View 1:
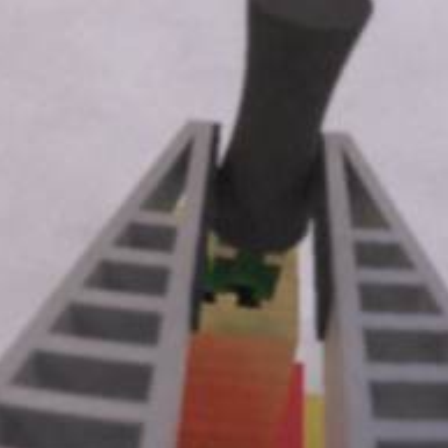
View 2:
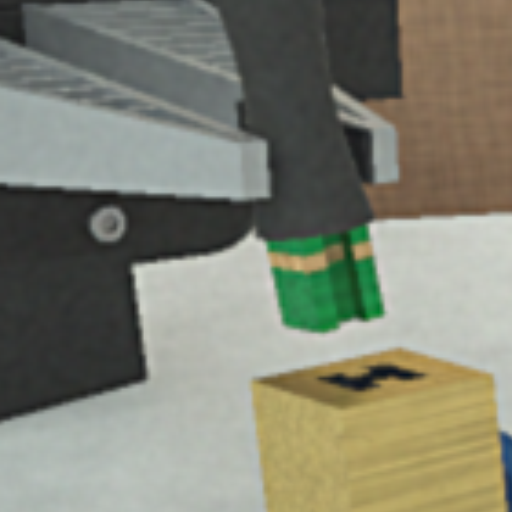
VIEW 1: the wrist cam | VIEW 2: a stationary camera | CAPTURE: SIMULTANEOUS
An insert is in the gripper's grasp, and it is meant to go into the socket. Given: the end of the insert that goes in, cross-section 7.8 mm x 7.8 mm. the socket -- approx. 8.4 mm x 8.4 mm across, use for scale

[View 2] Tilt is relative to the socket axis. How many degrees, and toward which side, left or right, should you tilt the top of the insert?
4.8 degrees, right
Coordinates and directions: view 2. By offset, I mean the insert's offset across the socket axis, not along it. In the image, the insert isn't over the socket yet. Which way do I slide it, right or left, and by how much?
Right, 3 mm
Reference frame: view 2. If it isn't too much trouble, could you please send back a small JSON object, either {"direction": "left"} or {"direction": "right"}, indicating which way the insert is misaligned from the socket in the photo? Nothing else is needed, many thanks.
{"direction": "left"}
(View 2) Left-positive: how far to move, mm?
-3 mm
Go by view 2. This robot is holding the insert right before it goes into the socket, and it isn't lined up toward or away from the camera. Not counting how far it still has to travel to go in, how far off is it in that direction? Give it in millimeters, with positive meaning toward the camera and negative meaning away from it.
-3 mm
